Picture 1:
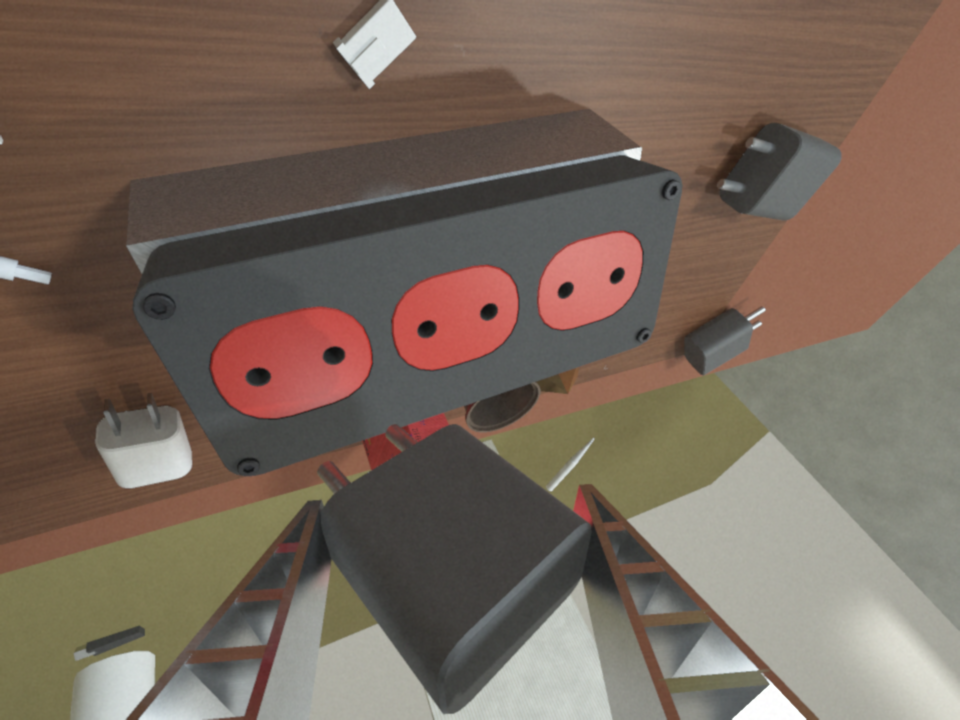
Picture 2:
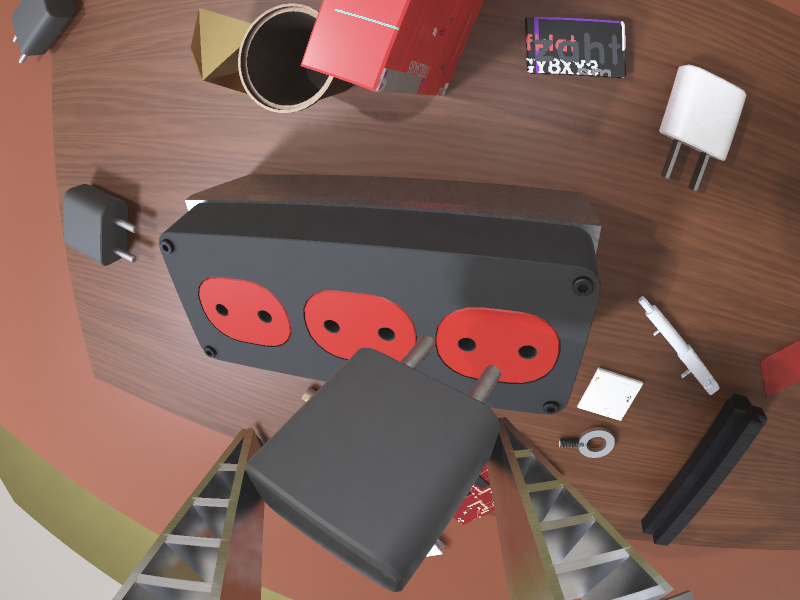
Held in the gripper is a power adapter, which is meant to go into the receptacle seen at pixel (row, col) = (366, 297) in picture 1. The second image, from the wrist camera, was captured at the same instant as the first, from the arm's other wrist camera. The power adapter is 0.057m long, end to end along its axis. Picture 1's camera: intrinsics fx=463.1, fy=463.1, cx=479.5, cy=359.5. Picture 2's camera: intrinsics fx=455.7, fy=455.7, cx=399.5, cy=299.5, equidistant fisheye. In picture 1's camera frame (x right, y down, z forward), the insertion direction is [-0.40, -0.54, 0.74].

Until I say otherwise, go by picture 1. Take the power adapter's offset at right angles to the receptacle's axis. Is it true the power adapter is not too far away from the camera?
No
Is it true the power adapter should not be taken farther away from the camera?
Yes
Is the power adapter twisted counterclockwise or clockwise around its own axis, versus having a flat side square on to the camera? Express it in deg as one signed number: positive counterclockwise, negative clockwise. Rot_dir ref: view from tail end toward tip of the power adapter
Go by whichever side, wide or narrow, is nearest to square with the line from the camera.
-22
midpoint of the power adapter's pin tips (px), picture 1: [359, 448]
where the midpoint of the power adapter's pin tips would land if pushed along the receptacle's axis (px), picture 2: [471, 306]
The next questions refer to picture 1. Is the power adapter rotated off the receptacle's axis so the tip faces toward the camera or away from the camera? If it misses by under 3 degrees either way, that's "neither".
neither
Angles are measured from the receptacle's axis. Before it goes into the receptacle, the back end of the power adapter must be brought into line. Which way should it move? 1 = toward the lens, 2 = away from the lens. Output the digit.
2
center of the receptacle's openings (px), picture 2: [497, 348]
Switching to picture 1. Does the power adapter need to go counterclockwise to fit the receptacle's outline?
Yes
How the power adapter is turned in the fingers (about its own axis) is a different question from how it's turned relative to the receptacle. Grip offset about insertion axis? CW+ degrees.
-2°
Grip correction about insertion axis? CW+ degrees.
+2°
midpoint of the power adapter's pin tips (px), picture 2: [461, 355]
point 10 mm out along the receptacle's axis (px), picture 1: [301, 388]
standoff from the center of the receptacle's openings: 20 mm
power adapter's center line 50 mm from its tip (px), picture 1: [499, 589]
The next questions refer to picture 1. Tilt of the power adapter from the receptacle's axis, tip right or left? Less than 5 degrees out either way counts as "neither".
left
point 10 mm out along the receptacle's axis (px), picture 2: [493, 372]
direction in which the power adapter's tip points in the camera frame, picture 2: [0.55, -0.55, 0.62]
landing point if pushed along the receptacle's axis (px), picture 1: [345, 400]
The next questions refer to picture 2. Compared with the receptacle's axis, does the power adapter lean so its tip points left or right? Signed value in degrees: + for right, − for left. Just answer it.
19
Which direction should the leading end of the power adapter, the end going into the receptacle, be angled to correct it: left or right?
left
